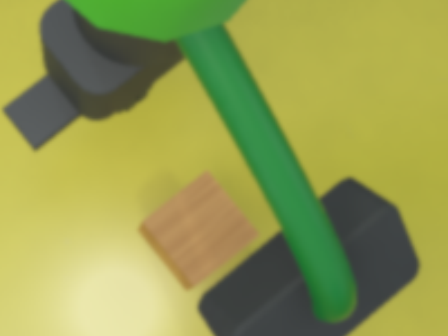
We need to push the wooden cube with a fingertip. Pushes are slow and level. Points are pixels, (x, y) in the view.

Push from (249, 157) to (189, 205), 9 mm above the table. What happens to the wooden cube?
It slides, and turns counterclockwise by about 15° (seen from above).
